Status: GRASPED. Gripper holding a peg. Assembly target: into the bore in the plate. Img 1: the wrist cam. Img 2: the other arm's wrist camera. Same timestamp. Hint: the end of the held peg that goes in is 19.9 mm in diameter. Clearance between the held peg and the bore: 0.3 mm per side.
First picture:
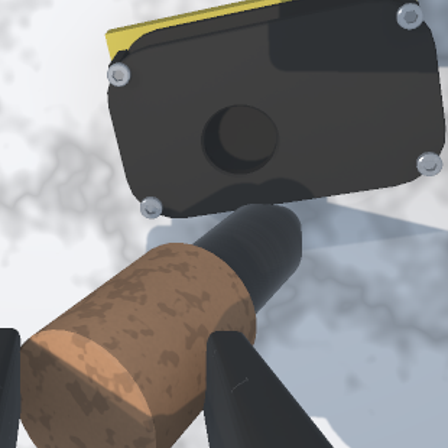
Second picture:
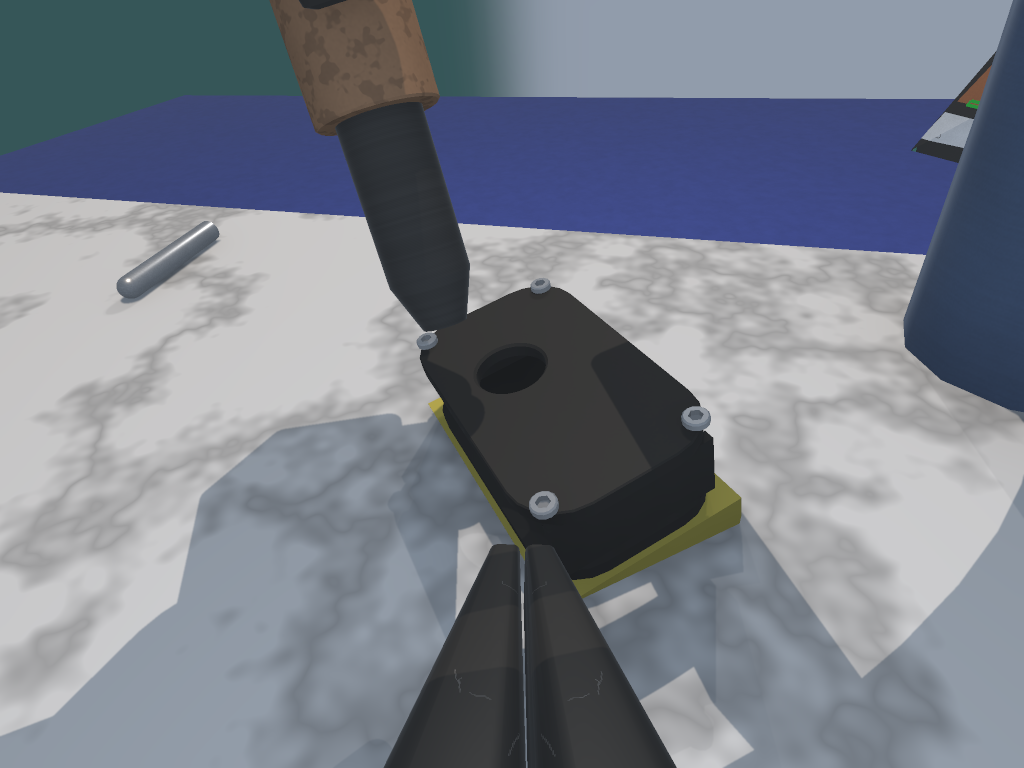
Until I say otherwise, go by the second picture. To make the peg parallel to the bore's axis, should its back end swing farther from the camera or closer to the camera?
Closer

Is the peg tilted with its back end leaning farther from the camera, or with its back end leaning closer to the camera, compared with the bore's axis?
Farther

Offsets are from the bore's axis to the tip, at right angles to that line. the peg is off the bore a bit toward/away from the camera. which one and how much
toward, 10 mm
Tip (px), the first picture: (280, 226)
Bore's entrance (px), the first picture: (239, 141)
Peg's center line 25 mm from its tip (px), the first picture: (239, 264)
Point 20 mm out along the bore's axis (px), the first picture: (239, 167)
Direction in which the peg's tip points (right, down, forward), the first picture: [0.56, -0.24, 0.79]
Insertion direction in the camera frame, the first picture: [0.17, -0.32, 0.93]
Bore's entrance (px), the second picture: (510, 367)
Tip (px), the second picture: (445, 324)
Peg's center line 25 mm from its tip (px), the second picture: (412, 221)
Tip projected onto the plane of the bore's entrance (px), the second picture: (476, 404)
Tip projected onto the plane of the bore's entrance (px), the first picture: (275, 183)
